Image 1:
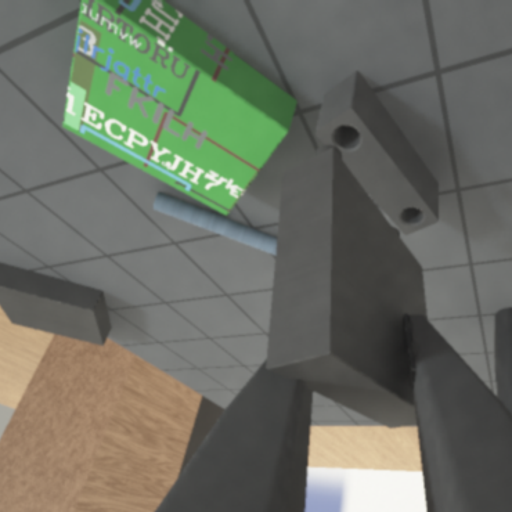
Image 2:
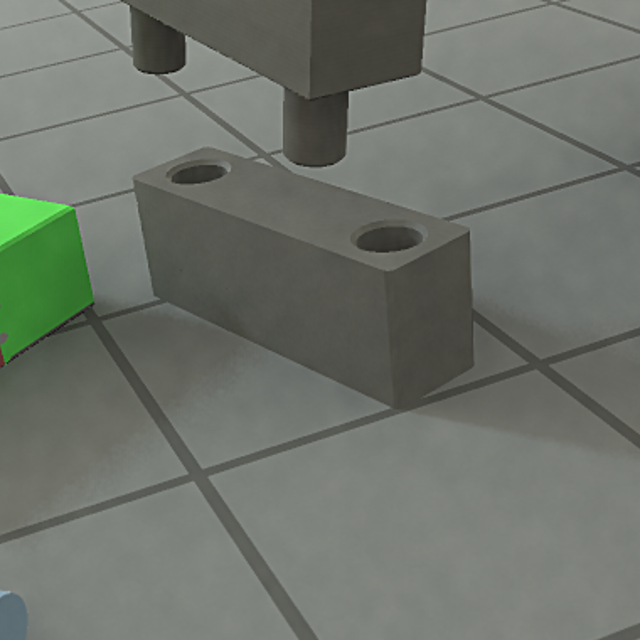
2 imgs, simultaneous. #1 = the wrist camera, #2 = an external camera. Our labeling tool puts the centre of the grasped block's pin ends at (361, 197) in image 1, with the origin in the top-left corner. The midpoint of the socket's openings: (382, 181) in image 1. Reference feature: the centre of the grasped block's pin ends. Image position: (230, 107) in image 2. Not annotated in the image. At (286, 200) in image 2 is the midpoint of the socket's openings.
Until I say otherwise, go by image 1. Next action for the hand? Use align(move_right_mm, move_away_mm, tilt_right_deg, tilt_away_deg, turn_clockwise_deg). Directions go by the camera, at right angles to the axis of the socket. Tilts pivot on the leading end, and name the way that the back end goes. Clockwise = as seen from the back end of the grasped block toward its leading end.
align(7.0, 4.1, -7, -2, -8)
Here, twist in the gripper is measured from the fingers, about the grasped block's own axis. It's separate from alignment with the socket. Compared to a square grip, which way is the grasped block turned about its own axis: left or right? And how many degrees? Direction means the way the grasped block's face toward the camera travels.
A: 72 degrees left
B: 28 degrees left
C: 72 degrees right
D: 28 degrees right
B
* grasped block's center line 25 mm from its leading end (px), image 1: (363, 252)
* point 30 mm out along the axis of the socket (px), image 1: (376, 239)
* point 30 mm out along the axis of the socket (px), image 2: (263, 8)
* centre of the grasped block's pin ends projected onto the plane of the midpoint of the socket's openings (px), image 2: (242, 195)
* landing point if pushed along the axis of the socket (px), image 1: (365, 170)
